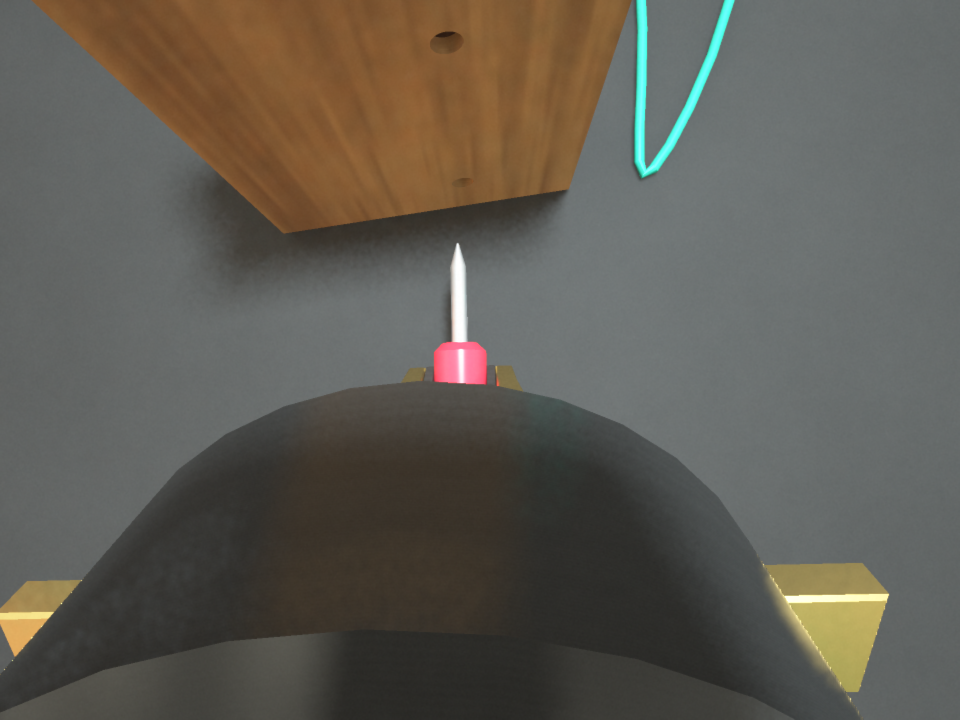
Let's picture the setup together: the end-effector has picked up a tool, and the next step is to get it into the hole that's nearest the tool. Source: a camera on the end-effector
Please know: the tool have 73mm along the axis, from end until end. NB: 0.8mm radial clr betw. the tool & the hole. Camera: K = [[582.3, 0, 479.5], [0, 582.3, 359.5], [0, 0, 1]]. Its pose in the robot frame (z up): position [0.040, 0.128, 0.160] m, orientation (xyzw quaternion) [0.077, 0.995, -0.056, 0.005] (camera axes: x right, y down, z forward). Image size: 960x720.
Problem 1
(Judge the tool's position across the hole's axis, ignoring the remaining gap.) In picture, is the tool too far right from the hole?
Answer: No

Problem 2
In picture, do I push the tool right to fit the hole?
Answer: Yes

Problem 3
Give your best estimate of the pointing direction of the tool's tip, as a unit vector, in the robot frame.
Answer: [-0.13, -0.99, 0.03]

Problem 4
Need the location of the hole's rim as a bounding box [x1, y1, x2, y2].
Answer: [451, 177, 473, 187]

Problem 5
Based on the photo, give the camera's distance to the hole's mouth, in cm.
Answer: 15.4 cm

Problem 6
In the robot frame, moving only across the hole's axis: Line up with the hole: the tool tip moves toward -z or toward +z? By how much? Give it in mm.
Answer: -z, 5 mm

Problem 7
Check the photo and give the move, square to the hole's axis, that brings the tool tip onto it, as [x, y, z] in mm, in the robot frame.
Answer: [-3.6, 0.0, -4.9]

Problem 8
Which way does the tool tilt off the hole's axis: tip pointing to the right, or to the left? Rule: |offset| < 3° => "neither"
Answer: Right

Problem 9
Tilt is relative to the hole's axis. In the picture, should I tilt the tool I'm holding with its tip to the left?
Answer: Yes

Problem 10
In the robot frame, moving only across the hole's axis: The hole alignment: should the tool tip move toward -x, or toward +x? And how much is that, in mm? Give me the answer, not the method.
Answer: -x, 4 mm

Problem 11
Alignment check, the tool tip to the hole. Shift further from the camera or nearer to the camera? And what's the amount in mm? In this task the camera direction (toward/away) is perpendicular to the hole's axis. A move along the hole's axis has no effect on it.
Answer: Further, 5 mm

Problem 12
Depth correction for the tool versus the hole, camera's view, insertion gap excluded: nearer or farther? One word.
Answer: farther

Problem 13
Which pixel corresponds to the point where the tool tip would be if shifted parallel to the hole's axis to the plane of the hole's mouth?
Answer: (447, 176)

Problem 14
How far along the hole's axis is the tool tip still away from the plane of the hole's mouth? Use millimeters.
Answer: 17 mm

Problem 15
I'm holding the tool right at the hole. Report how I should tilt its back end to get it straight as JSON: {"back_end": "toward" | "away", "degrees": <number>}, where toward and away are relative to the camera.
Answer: {"back_end": "toward", "degrees": 1.9}

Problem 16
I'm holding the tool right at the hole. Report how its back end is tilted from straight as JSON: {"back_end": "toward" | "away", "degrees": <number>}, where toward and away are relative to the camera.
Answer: {"back_end": "away", "degrees": 1.9}

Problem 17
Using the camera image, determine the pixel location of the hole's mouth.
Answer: (462, 182)

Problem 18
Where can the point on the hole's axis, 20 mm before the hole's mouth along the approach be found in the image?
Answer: (474, 258)

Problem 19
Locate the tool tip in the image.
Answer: (457, 243)

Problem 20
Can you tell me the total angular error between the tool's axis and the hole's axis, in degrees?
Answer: 7.7°
